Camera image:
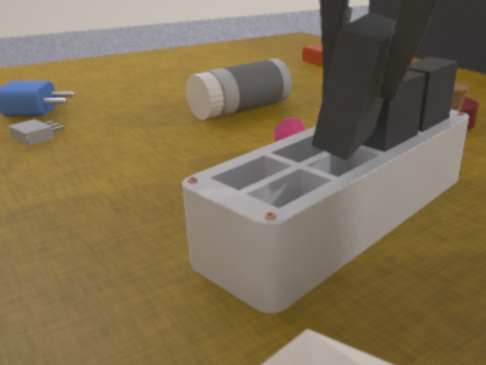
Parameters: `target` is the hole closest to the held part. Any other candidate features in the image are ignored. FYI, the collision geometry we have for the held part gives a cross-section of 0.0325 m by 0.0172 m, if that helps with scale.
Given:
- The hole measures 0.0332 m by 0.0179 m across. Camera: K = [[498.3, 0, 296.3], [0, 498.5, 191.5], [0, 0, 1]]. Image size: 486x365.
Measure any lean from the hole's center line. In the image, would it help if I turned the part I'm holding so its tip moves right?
Yes

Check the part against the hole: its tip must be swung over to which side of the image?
Right

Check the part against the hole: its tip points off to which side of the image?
Left

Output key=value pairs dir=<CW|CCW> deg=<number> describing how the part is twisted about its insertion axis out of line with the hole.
dir=CCW deg=14

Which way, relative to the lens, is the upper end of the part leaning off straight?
Toward the lens
